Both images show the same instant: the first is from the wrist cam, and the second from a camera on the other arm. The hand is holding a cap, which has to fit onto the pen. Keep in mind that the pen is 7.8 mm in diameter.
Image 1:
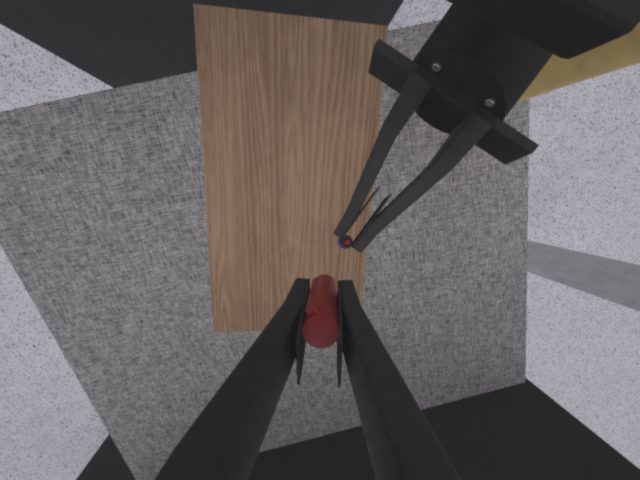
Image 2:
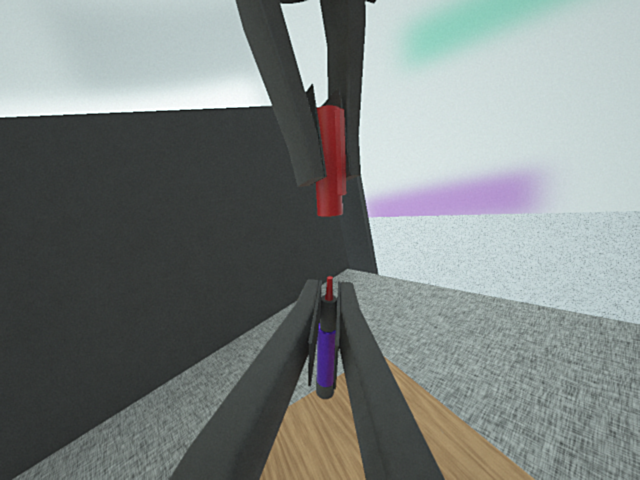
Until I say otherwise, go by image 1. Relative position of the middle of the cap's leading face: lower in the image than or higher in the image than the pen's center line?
Lower
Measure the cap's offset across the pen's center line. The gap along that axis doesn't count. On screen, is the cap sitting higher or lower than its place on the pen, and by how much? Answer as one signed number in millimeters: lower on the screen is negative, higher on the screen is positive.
-22.6 mm
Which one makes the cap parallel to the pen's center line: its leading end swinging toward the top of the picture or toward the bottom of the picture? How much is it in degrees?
9.0 deg down
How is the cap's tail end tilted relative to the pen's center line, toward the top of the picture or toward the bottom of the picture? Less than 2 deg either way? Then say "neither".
Down
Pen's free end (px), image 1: (348, 242)
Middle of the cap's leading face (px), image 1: (324, 285)
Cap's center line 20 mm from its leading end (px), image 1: (323, 300)
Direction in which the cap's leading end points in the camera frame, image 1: [0.08, -0.20, 0.98]
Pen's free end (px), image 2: (330, 277)
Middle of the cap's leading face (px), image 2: (330, 214)
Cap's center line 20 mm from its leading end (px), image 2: (328, 172)
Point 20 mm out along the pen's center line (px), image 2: (332, 234)
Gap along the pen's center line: 21.0 mm
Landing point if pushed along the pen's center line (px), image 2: (328, 253)
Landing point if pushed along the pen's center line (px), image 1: (325, 279)
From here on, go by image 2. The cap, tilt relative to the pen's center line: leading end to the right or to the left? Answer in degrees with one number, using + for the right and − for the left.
4.9
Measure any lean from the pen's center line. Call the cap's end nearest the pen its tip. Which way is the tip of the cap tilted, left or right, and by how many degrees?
Right, 4.9 degrees
